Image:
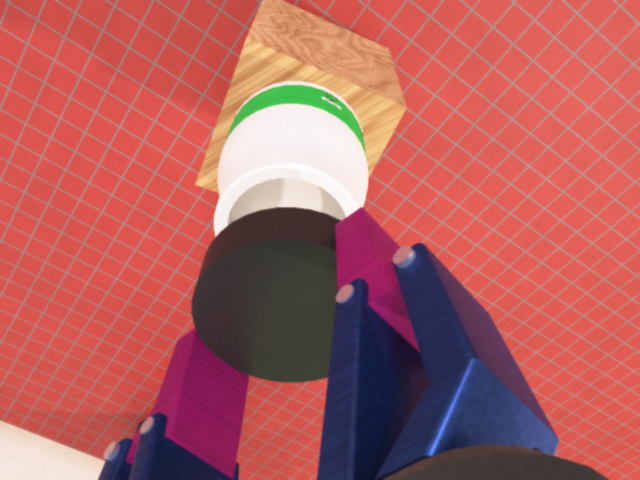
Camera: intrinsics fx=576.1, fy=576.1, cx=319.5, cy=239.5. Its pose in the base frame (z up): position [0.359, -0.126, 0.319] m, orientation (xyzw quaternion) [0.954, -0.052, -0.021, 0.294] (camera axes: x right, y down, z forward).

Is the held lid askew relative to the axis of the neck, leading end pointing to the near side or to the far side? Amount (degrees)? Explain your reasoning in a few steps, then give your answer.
Leading end at (291, 281)
10 mm back along its center line: (289, 303)
If it were straight, that would be at (289, 303)
The difference has a component of 0.6 px to the far side
At about 2.62 px/mm, that's 0.6 / 2.62 = 0.2 mm
Its back end leans asin(0.2 / 10) = 1° that way, so its leading end points to the near side
So: near side, 1°
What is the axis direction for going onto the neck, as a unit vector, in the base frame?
[0.00, 0.00, -1.00]
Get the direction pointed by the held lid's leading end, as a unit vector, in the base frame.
[0.01, 0.02, -1.00]
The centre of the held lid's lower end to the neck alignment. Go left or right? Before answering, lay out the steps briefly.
Leading end at (291, 281), neck at (287, 231)
Gap along the axis ≈ 27.2 mm
Pushed straight on, it lands at (295, 232)
Its miss has a component of 7.5 px right
Scale that way ≈ 2.91 px/mm
Offset = 7.5 / 2.91 = 2.6 mm
So: left
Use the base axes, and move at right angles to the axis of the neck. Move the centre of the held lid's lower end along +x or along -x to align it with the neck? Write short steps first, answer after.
Move right ≈ -2.6 mm, along [0.98, -0.21, 0.00]
Move to the far side ≈ -0.1 mm, along [-0.21, -0.98, 0.00]
x: -2.6 × 0.98 + -0.1 × -0.21 = -2.5 mm
So: -x
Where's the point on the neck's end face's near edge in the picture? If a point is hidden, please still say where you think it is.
(293, 168)
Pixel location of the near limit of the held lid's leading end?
(298, 206)
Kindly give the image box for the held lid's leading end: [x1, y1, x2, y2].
[202, 206, 380, 344]
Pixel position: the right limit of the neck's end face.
(358, 238)
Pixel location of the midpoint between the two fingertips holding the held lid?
(289, 303)
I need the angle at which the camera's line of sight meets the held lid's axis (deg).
40°
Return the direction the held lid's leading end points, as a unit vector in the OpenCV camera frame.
[0.02, -0.58, 0.81]
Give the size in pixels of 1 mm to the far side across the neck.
2.4
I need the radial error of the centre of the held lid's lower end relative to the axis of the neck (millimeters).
2.6 mm
